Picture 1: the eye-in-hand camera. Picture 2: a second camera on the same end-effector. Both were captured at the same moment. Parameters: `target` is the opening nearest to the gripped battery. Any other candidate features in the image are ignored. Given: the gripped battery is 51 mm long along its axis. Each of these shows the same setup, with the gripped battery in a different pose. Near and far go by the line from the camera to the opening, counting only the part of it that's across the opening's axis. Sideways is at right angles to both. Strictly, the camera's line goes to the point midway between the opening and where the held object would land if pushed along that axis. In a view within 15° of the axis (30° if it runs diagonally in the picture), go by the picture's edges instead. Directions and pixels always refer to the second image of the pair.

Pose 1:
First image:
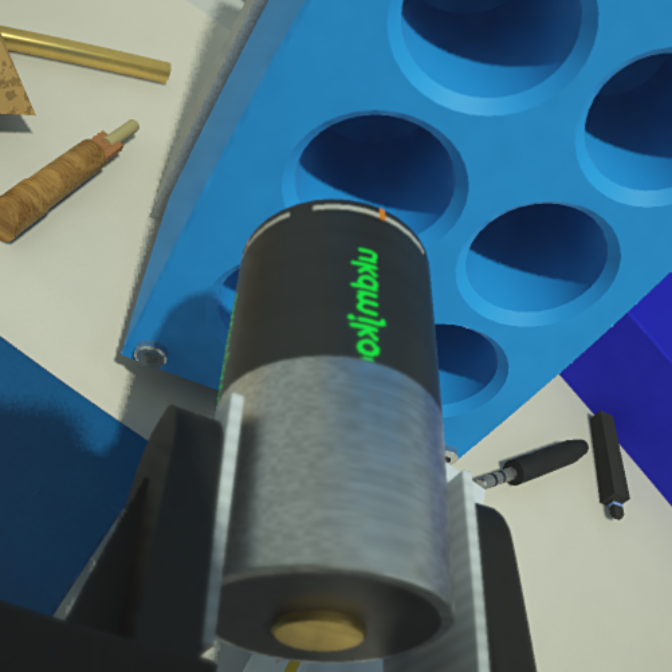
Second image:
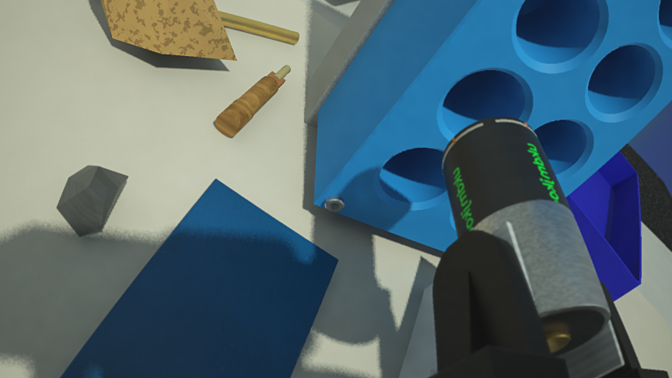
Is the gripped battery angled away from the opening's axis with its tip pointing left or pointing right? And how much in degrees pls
left, 1°
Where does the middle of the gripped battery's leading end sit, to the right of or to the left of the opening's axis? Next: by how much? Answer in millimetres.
left, 3 mm
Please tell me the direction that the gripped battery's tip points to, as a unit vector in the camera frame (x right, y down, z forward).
[0.04, -0.69, 0.73]

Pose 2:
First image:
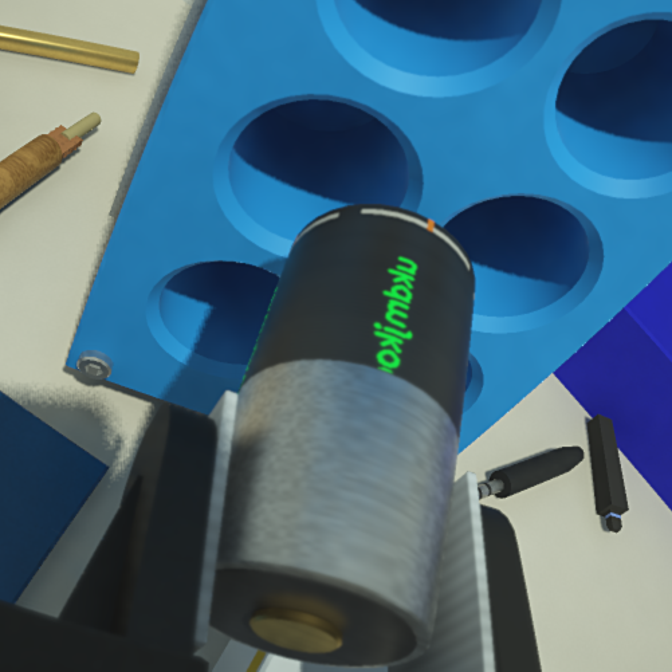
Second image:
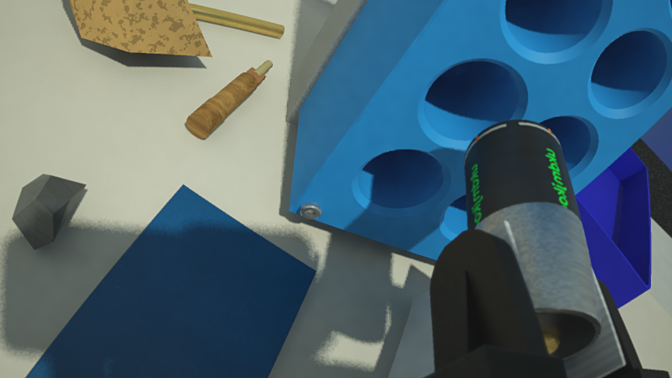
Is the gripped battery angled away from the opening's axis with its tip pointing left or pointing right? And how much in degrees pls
right, 7°
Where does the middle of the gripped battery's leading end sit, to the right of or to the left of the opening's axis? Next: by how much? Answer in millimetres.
right, 5 mm
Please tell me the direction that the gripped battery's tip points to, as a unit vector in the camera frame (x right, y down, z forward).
[0.21, -0.68, 0.70]
